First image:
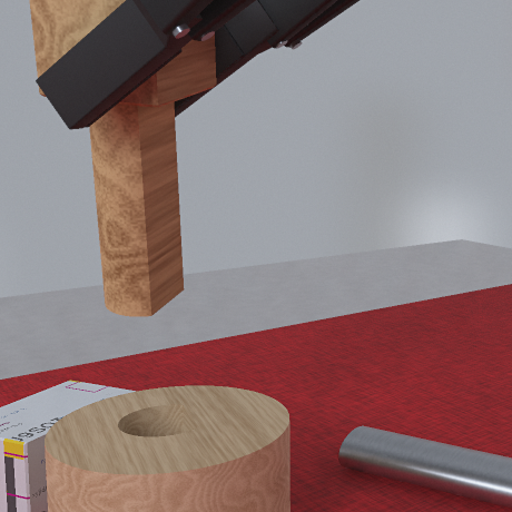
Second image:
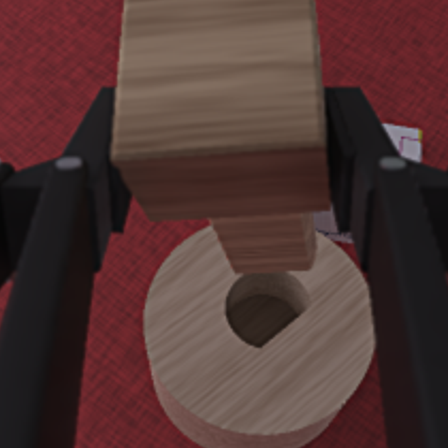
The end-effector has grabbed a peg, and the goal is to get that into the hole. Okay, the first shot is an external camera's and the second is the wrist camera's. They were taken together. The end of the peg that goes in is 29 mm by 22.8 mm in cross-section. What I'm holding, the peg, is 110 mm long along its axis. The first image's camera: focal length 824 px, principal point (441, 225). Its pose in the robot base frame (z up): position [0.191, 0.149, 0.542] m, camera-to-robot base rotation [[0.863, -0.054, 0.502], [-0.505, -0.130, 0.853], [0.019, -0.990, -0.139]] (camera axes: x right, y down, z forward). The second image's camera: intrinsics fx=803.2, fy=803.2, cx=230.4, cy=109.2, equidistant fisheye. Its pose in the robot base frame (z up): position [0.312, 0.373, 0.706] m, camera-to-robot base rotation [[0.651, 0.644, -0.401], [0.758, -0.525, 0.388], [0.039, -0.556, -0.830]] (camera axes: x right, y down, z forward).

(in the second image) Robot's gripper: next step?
Swing the peg's tail end 9° to the right and 6° away from the viewer, pivoting on its tip. Turn it 41° anticlockwise, as seen from its tail end. Shift the peg 3.4 mm to the right and 3.0 mm toward the viewer. Then push it straight in.
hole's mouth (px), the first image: (163, 419)
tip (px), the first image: (147, 299)
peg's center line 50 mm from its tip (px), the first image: (138, 167)
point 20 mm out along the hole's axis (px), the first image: (162, 368)
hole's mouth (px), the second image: (268, 307)
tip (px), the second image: (272, 247)
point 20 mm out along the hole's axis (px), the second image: (273, 288)
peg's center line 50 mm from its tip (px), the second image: (252, 184)
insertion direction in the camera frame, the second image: [-0.04, 0.56, 0.83]
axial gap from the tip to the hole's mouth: 46.7 mm
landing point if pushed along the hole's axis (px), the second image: (261, 298)
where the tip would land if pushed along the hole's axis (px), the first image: (151, 421)
